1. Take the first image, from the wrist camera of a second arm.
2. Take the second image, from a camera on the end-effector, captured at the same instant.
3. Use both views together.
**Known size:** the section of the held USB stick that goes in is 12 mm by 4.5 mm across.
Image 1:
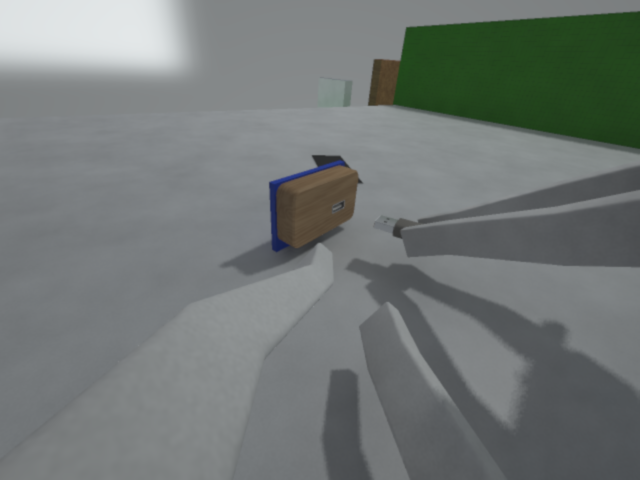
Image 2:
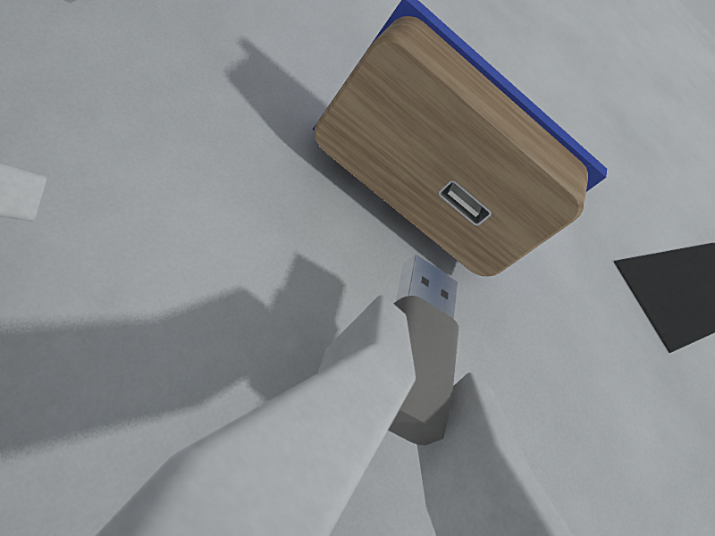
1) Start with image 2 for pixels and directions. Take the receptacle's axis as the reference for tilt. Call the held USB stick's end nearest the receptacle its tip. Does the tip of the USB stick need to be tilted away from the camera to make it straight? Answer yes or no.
yes

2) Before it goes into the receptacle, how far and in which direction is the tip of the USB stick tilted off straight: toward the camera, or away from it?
5° toward the camera

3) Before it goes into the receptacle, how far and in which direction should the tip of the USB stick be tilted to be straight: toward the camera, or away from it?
5° away from the camera

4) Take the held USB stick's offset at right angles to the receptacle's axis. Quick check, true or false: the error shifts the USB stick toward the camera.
True

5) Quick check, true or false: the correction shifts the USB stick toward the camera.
False

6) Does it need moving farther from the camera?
Yes.

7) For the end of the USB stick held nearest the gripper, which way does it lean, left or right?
right

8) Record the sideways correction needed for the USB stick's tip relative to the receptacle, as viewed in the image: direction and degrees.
Right, 11°

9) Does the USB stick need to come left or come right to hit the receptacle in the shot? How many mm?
Right, 1.0 mm

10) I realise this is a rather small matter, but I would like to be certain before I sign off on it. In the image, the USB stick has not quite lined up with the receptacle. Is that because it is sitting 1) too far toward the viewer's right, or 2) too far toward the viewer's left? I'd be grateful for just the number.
2

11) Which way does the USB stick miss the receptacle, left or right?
left

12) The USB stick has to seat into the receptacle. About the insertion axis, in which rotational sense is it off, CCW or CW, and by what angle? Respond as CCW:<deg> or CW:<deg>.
CW:4

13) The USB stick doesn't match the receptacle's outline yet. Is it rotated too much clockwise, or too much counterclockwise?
It's rotated too much clockwise.
